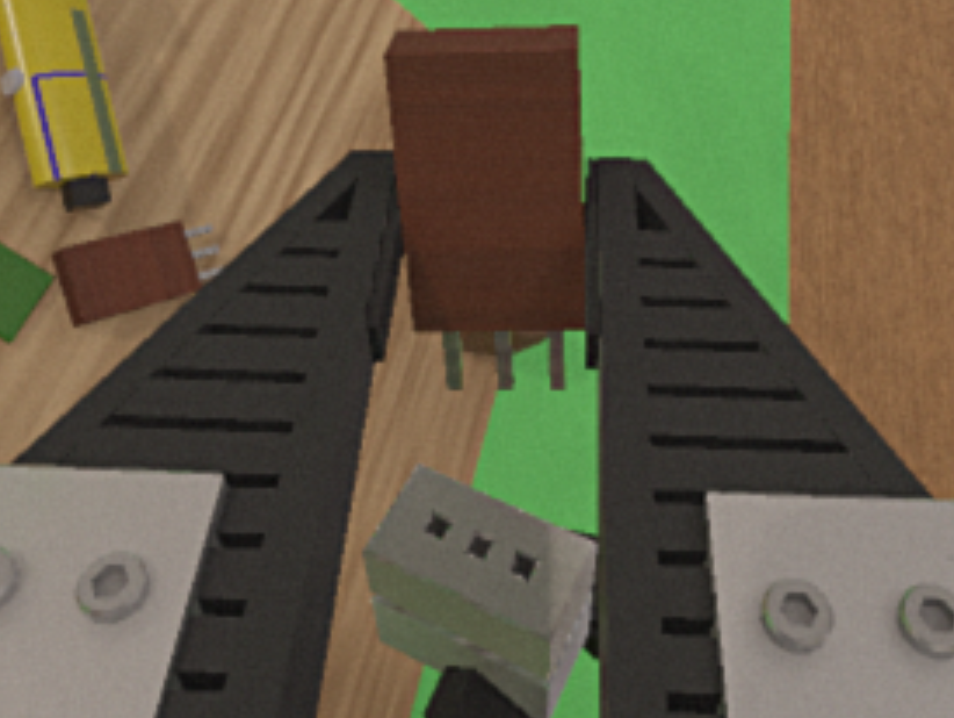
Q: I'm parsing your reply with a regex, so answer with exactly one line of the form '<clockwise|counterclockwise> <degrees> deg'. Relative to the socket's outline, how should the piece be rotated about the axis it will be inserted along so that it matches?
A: clockwise 23.5 deg
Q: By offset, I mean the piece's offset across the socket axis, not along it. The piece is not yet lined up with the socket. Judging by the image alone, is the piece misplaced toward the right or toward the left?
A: Toward the right
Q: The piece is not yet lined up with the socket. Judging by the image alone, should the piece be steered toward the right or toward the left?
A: Toward the left
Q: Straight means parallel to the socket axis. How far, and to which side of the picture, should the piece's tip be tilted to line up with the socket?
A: 2.1° to the left
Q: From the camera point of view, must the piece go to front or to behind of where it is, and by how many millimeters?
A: To front, 7.3 mm
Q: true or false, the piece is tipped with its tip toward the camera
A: true
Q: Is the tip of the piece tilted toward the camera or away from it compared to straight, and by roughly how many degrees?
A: Toward the camera, 17.8°
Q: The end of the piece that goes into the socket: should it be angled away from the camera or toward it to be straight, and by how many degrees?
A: Away from the camera, 17.8°
